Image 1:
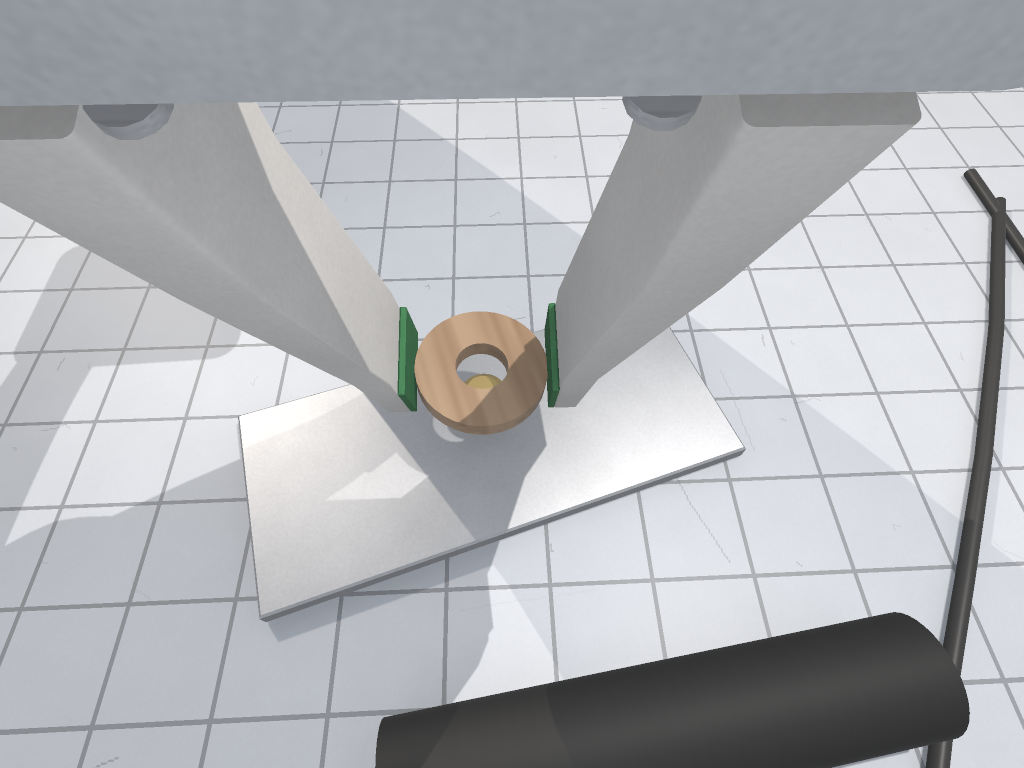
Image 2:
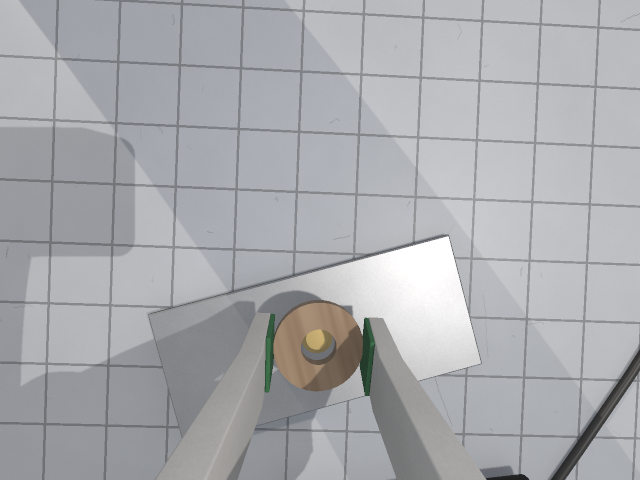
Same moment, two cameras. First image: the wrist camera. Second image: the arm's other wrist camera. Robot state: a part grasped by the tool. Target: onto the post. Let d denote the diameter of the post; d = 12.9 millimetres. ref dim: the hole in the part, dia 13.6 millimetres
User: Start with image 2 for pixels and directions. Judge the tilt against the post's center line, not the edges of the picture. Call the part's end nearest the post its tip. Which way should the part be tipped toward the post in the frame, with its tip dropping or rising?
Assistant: dropping
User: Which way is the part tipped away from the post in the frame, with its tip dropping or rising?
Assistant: rising
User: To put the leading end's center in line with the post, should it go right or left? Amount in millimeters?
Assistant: 0.0 mm
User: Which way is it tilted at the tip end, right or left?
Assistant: left
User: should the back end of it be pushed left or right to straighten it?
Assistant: left
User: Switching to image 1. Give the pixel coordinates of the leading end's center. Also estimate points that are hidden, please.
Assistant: [481, 375]
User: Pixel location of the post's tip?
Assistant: [482, 389]
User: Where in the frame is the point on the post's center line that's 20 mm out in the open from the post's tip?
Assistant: [478, 347]
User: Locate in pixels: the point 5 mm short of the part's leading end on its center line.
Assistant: [481, 366]
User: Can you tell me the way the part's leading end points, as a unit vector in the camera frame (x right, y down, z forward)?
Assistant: [-0.08, 0.49, 0.87]
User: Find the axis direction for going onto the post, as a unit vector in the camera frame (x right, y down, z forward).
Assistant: [-0.01, 0.53, 0.85]
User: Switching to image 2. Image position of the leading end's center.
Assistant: [317, 342]
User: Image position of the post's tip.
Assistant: [317, 338]
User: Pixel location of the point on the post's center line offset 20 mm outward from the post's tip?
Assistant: [318, 352]
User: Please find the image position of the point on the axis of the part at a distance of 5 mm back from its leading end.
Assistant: [318, 347]
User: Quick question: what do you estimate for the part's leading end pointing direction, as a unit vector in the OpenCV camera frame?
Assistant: [-0.10, -0.07, 0.99]
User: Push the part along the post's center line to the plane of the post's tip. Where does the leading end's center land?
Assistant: [317, 338]
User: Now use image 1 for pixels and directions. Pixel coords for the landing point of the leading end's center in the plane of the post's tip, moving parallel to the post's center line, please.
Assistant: [482, 389]
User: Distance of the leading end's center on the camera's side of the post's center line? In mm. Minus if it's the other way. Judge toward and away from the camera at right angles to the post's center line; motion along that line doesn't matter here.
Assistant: -0.1
